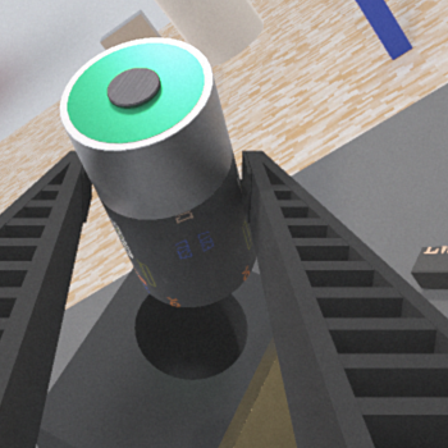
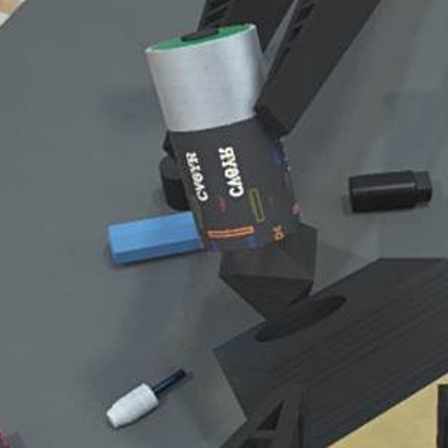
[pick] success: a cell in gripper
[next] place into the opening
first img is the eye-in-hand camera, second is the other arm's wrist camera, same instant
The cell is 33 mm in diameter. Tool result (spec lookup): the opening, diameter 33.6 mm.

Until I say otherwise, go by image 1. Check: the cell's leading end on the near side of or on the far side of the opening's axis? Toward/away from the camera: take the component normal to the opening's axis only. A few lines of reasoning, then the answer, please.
Image 1: tip at (195, 253), opening at (191, 326)
Image 2: tip at (251, 233), opening at (300, 318)
Let g be the gap along the axis, d the offset away from image 1's camera, and s the offset to the right in image 1
s ≈ 0.3 mm
In image 1 it looks 19.1 mm out along the axis: 0.49 g + 0.87 d = 19.1
In image 2 it looks 31.2 mm out along the axis: 0.97 g - 0.15 d + 0.16 s = 31.2
Solving: g = 32.7 mm, d = 3.6 mm
Answer: far side

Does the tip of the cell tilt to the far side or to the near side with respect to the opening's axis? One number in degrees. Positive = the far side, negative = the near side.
1

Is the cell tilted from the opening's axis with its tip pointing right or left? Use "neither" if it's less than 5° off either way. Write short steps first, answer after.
Tip at (195, 253)
50 mm back along its center line: (148, 125)
If it were straight, that would be at (202, 120)
The difference has a component of 54.4 px left
At about 4.6 px/mm, that's 54.4 / 4.6 = 11.8 mm
Its back end leans asin(11.8 / 50) = 14° that way, so its tip points right
Answer: right
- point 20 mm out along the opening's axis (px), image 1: (193, 290)
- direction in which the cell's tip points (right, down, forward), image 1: [0.24, 0.65, 0.72]
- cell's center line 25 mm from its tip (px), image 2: (231, 157)
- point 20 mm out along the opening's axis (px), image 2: (275, 264)
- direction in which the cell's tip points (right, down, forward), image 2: [0.19, 0.87, 0.45]
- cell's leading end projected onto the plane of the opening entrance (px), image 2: (293, 323)
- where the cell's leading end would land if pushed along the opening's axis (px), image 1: (192, 315)
